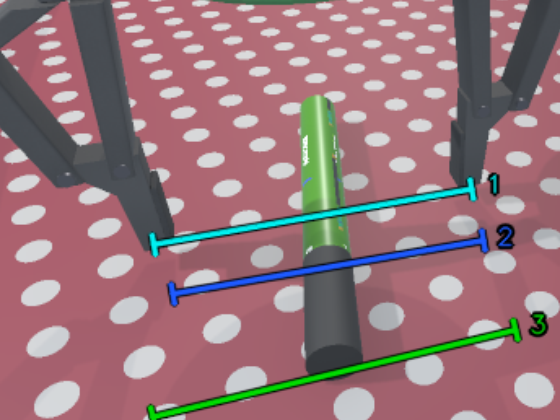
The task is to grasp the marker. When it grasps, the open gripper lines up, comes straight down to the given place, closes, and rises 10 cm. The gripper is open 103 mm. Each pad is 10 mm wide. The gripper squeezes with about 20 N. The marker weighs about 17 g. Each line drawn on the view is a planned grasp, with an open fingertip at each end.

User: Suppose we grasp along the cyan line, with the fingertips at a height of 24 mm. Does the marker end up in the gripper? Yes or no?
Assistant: No
